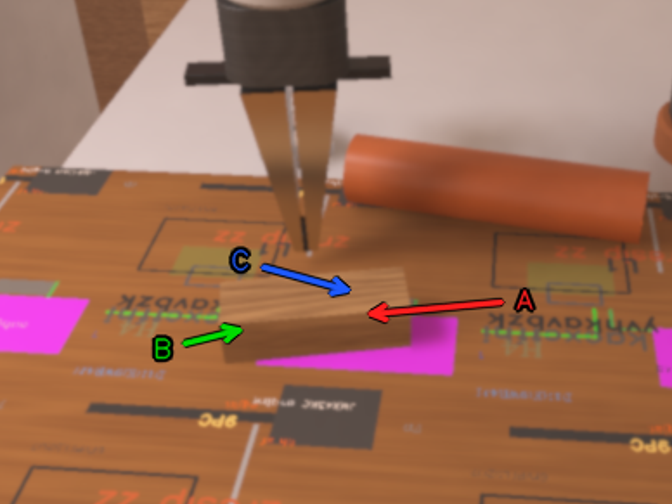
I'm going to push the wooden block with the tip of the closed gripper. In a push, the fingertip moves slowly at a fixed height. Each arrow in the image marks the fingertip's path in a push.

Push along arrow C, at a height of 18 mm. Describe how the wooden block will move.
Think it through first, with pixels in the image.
The push goes from (263, 267) to (346, 290).
In the image, it goes mostly right.
The center of mass is at (315, 314). Projected to the push's height, it's at (315, 305).
The push's line passes above the center of mass.
Pushing right, above the center of mass, turns it clockwise.
Answer: It slides, and turns clockwise by about 10° (seen from above).
